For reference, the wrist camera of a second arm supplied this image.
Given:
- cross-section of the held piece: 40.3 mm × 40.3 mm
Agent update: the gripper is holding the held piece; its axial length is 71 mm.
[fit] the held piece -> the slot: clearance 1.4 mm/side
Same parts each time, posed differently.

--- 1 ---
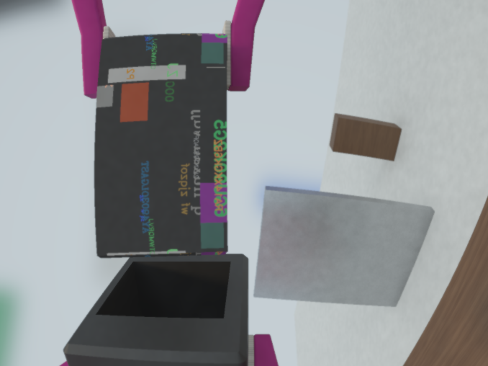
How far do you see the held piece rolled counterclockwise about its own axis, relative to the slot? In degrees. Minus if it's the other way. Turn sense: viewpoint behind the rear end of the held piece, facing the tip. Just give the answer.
9
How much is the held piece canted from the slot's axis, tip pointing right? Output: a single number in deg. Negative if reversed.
-3
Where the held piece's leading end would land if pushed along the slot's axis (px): (170, 284)
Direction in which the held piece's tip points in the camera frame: [0.01, 0.99, 0.15]

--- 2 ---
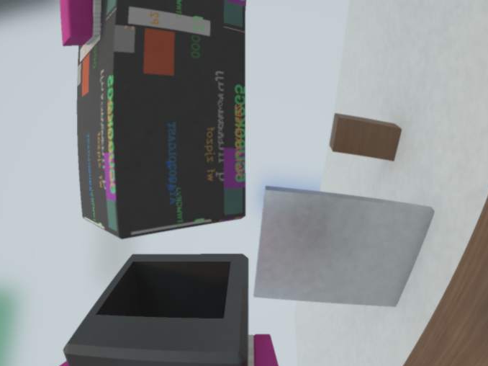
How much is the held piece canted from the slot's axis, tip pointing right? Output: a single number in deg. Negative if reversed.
-2
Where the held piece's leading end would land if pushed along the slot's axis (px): (165, 294)
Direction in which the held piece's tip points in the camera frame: [0.00, 0.95, 0.30]

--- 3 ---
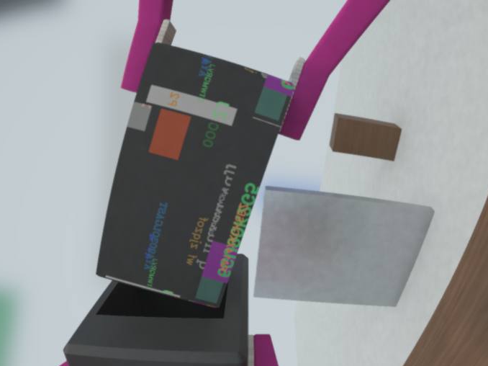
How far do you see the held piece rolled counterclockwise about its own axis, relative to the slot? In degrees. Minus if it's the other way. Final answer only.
5
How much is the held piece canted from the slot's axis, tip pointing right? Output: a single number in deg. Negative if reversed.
-19
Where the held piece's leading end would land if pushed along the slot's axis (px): (166, 285)
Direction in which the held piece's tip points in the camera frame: [-0.32, 0.89, 0.32]

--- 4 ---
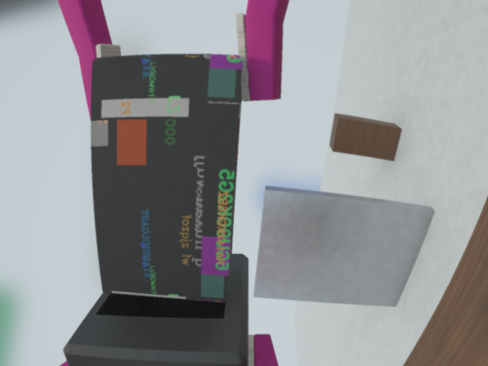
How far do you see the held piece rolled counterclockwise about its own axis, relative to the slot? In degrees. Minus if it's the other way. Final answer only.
1
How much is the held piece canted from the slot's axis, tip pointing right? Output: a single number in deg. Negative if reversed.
-4
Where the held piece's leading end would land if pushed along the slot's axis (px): (176, 285)
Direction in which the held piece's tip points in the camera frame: [-0.07, 0.91, 0.40]

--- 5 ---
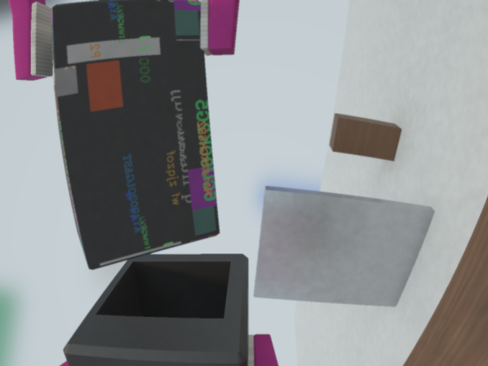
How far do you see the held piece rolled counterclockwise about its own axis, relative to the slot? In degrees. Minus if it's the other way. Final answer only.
32
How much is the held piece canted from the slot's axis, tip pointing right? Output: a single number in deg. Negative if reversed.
3
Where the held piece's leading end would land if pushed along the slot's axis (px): (148, 292)
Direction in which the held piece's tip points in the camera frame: [0.06, 0.91, 0.40]

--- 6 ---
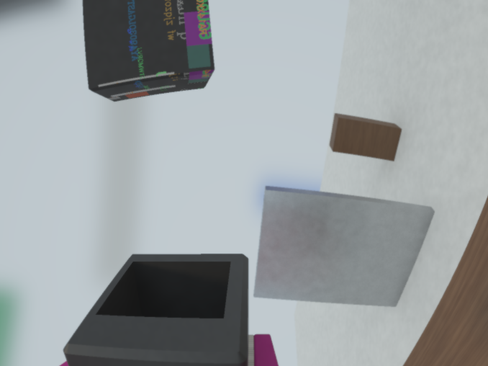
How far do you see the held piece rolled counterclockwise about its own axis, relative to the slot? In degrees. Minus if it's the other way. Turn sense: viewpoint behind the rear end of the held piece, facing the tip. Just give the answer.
11
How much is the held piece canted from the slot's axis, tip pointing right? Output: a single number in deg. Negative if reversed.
5
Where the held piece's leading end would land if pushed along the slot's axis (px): (167, 266)
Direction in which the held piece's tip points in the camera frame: [0.09, 0.92, 0.37]
